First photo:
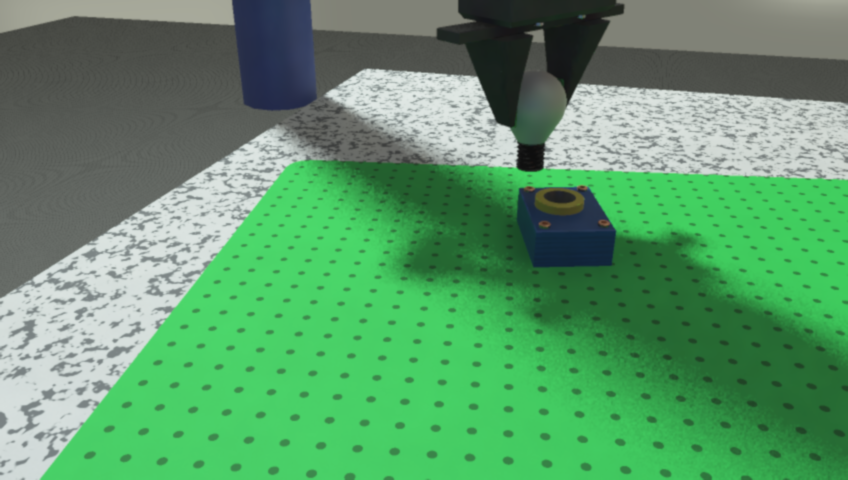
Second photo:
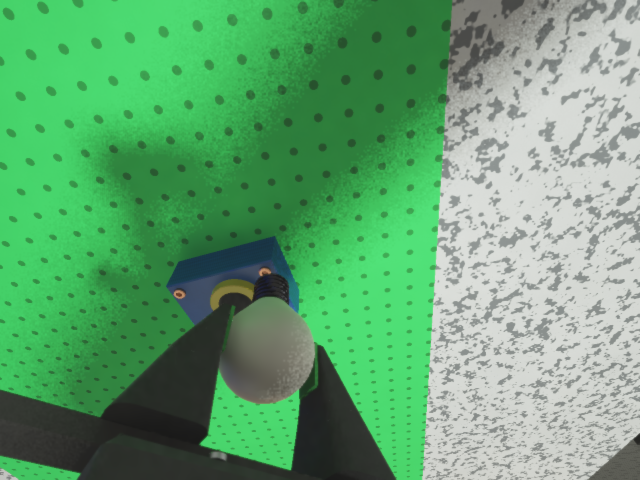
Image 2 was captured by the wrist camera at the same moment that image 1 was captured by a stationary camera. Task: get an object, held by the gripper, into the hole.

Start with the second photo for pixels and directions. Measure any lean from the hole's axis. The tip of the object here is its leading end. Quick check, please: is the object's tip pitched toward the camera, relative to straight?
No

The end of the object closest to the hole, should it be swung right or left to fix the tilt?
It should be swung right.

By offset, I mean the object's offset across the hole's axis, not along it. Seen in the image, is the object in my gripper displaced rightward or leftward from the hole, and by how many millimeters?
Rightward, 15.8 mm

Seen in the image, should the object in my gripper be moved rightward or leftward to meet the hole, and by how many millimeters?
Leftward, 15.8 mm

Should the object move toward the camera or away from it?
away

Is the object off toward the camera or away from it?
toward
